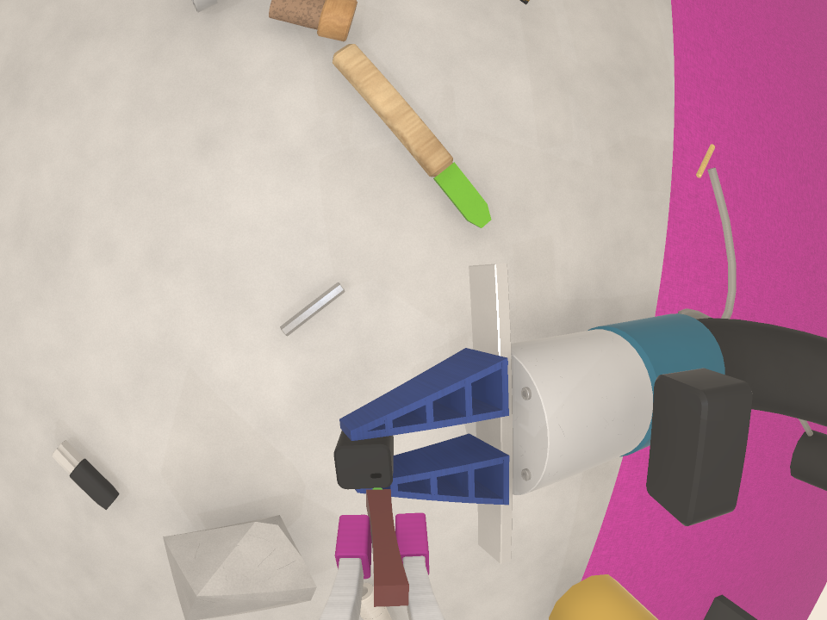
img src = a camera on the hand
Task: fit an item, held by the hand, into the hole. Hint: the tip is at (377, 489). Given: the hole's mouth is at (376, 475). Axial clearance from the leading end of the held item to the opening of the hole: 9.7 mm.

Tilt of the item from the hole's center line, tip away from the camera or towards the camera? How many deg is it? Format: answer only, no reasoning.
Away, 1°
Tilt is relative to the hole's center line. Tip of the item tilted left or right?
Left
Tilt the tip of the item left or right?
Right
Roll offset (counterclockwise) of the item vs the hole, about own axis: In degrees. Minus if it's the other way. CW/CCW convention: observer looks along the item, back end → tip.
-5
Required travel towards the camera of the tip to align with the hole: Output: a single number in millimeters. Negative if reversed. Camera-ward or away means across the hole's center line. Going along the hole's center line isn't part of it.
0.4
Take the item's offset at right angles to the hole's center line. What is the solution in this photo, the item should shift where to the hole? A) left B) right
A
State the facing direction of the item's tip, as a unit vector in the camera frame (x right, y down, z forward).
[-0.13, -0.07, 0.99]
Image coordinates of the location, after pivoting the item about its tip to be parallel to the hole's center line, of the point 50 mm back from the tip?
(368, 586)
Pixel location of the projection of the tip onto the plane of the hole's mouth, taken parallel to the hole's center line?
(378, 477)
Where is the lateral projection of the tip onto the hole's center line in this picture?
(374, 488)
